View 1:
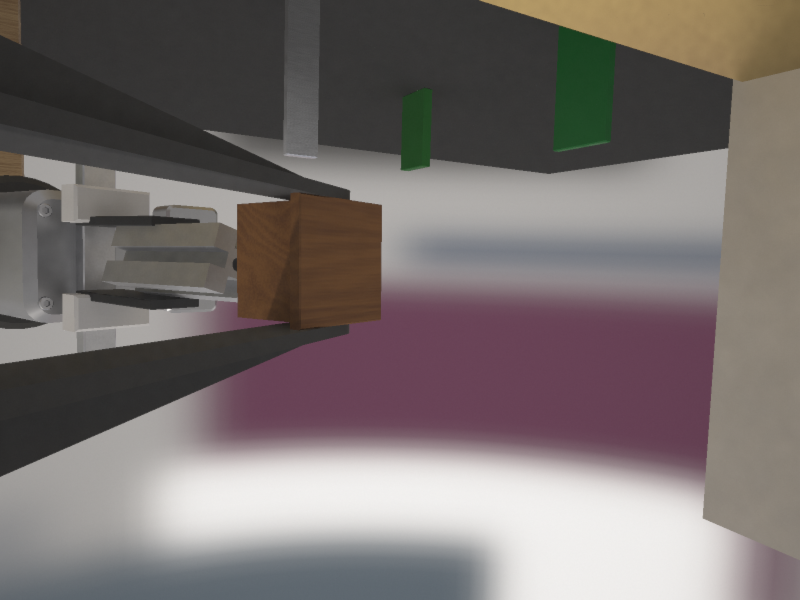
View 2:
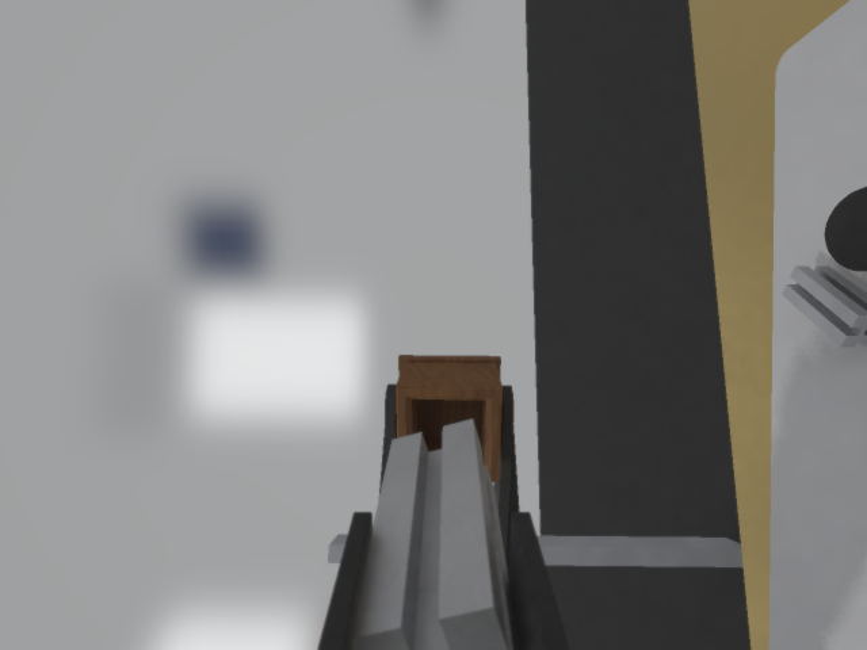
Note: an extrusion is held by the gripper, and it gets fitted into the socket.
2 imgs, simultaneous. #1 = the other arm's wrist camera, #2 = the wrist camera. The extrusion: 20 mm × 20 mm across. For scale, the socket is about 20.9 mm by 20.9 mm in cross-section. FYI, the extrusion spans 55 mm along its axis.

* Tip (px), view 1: (237,264)
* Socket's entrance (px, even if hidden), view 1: (278,261)
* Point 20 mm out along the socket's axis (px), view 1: (231,260)
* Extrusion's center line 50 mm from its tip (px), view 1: (142,261)
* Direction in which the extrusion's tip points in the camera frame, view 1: [0.83, 0.05, -0.55]
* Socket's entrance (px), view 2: (448,436)
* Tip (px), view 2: (444,465)
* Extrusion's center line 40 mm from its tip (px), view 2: (442,595)
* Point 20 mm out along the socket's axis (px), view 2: (448,474)
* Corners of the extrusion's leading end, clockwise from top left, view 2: (392,439), (472,418), (494,490), (416,509)
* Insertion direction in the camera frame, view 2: [0.03, -0.25, 0.97]
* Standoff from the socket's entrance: 20.4 mm
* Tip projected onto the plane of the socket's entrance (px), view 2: (445,427)
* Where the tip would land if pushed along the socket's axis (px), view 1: (285,265)
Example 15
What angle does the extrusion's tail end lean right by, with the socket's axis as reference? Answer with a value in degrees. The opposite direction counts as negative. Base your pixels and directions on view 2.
+0.4
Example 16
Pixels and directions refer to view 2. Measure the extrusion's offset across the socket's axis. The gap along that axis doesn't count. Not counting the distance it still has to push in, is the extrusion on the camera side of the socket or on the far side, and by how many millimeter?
On the camera side, 2.7 mm.
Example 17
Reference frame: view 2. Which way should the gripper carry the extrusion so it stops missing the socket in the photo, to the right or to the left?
It should carry it to the right.
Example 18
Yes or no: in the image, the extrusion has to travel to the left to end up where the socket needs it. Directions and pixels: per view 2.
No
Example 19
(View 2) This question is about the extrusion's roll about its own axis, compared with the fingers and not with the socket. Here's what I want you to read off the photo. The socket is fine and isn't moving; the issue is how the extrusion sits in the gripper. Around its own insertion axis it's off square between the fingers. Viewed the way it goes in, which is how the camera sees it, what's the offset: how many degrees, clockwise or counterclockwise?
16.5 degrees counterclockwise
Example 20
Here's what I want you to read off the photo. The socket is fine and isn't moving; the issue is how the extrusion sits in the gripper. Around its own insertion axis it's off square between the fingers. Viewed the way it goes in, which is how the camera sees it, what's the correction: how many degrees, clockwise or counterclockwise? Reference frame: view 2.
16.5 degrees clockwise
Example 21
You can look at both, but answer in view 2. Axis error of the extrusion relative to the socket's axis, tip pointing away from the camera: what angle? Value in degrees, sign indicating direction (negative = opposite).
-0.8
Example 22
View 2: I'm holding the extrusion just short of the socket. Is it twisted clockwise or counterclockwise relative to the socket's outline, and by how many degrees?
Counterclockwise, 16.5 degrees.
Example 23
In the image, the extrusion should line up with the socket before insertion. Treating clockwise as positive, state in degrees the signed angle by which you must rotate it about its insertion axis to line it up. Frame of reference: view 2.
+16.5°
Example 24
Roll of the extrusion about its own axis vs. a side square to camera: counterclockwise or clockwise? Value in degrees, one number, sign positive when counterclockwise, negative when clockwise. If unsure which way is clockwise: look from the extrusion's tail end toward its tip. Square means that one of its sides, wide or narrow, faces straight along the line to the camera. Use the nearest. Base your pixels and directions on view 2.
+17.0
